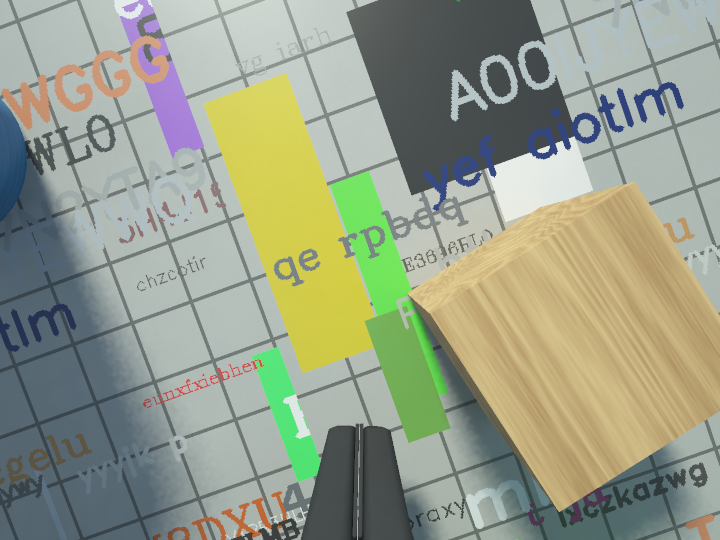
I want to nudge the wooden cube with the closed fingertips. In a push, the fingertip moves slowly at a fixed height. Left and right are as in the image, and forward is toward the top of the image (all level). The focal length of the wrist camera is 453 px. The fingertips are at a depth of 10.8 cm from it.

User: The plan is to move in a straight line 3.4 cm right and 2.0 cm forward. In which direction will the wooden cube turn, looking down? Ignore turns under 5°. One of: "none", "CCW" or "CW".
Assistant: none
